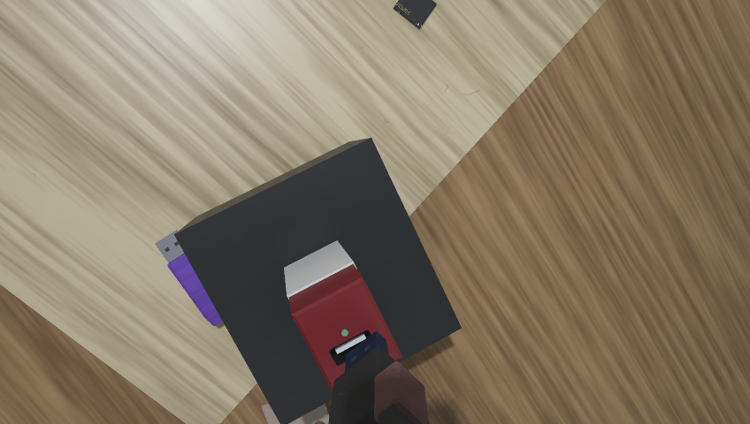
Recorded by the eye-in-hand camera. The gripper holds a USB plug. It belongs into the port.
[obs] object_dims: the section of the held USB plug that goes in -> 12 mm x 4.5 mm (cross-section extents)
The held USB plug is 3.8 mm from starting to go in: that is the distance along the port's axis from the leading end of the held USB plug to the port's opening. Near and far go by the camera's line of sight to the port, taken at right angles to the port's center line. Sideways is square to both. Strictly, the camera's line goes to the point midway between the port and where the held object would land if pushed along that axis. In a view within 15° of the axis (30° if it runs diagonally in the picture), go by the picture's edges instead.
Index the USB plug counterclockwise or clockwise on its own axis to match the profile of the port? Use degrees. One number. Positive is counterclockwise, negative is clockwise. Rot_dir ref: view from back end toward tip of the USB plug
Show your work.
Across its tip, its midline runs from (351, 359) to (381, 335)
Matched to the port, that would run from (347, 354) to (385, 339)
So it's rolled about 18° counterclockwise
Answer: -18
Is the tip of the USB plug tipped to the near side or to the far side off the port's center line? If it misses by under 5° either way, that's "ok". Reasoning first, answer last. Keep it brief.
Tip at (366, 347)
30 mm back along its center line: (363, 417)
If it were straight, that would be at (387, 391)
The difference has a component of 14.9 px to the far side
At about 3.95 px/mm, that's 14.9 / 3.95 = 3.8 mm
Its back end leans asin(3.8 / 30) = 7° that way, so its tip points to the near side
Answer: Near side
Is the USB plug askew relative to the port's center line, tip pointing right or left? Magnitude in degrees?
Right, 15°
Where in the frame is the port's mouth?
(352, 347)
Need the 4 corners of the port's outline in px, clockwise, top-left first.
(329, 350), (367, 330), (375, 344), (337, 365)
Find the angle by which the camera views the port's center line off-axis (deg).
21°
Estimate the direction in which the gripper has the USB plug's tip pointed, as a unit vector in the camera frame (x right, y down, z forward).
[0.01, -0.32, 0.95]
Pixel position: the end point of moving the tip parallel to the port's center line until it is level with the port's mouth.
(364, 343)
